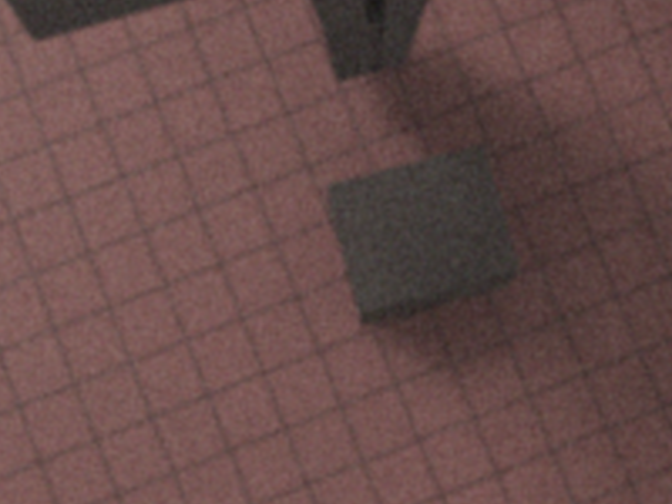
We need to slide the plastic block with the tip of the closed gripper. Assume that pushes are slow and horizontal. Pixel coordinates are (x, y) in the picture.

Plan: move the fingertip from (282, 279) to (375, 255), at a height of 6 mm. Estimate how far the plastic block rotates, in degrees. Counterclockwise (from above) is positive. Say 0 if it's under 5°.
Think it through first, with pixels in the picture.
In the picture, it goes mostly right.
The center of mass is at (420, 237). Projected to the push's height, it's at (419, 243).
The push's line passes through the center of mass.
Pushing right, through the center of mass, slides it with almost no turn.
Answer: 0
